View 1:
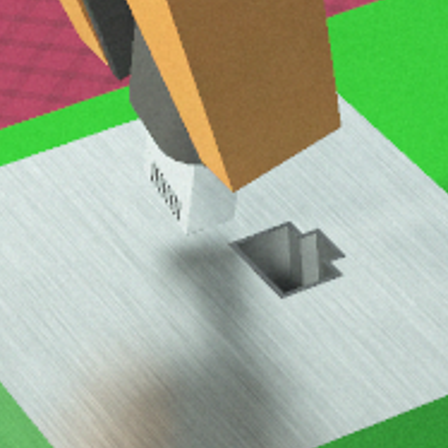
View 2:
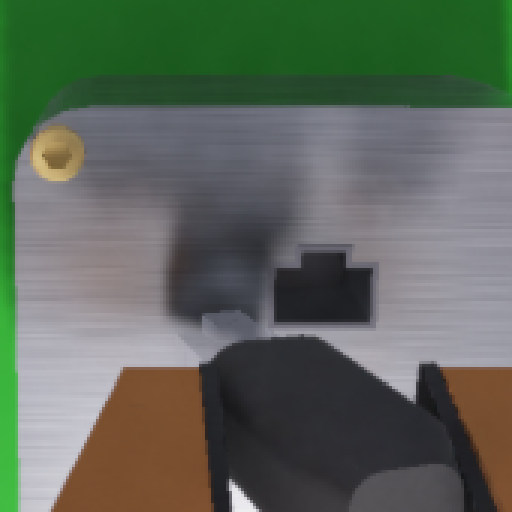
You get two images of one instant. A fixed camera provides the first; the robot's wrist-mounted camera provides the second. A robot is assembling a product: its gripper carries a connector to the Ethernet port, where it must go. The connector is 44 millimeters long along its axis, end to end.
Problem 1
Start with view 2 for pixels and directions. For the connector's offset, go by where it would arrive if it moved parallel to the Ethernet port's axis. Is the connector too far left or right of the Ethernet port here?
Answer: left
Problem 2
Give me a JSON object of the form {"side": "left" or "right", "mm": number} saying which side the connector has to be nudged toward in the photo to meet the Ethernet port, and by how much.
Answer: {"side": "right", "mm": 14}
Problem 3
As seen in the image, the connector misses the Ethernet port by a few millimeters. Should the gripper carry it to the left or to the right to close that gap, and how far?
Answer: To the right, 14 mm
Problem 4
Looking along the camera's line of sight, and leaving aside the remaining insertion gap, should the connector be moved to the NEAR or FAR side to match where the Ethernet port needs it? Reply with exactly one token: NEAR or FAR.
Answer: NEAR
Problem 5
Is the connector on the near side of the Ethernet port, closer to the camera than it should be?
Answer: No
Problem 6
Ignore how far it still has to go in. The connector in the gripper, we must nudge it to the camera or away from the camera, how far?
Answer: To the camera, 1 mm.
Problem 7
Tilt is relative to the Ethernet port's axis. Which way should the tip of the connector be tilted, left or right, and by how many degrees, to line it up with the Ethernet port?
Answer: Right, 16.6 degrees
